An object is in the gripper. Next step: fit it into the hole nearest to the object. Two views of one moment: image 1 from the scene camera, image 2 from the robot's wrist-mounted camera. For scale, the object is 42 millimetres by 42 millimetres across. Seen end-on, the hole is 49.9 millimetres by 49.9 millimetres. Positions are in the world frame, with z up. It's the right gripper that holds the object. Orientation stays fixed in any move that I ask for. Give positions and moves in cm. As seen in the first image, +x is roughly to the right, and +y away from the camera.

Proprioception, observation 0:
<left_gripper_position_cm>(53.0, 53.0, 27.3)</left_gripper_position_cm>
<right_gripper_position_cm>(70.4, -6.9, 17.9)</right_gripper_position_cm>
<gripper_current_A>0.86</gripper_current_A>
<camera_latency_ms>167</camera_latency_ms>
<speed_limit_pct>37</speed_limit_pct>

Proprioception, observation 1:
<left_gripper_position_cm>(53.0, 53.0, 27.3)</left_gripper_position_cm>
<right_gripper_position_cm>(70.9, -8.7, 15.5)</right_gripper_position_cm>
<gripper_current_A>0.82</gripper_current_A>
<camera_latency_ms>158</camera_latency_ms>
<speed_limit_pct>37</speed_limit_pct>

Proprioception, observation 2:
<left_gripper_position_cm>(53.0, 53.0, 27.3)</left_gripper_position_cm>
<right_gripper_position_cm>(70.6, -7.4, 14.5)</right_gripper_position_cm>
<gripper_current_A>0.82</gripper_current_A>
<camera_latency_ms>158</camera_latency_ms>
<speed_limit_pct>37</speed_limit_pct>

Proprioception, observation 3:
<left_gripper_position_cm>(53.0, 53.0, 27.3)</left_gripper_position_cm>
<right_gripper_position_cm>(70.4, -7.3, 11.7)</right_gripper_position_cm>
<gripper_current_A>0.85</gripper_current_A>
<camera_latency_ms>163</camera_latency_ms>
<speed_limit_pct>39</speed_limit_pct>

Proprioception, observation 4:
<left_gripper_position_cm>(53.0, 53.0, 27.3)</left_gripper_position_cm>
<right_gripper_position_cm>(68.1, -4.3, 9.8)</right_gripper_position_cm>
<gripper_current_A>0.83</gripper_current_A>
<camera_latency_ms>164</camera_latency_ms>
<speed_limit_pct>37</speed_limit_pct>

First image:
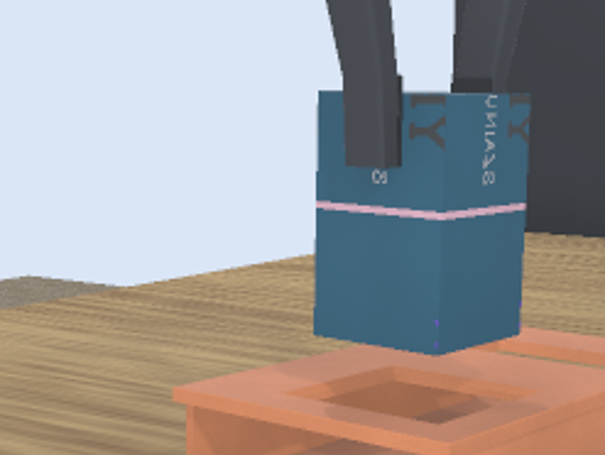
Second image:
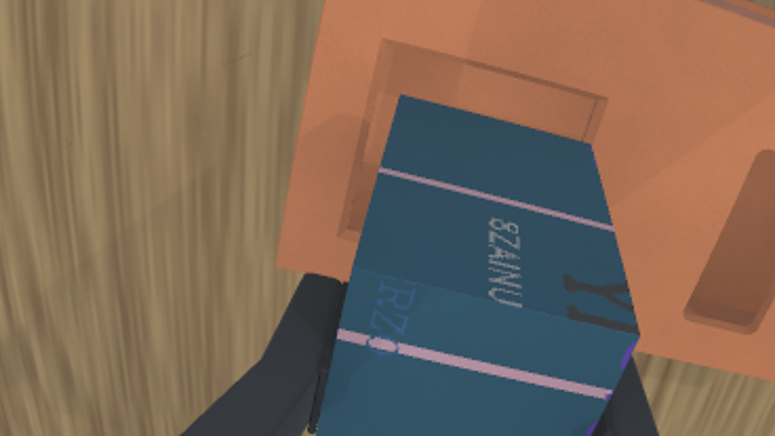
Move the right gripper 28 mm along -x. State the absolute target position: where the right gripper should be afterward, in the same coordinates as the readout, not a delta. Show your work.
Now at (68.1, -4.3, 9.8)
Move by (-2.8, 0.0, 0.0)
x: 68.1 - 2.8 = 65.3
y: -4.3 + 0.0 = -4.3
z: 9.8 + 0.0 = 9.8
=> (65.3, -4.3, 9.8)
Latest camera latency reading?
164 ms
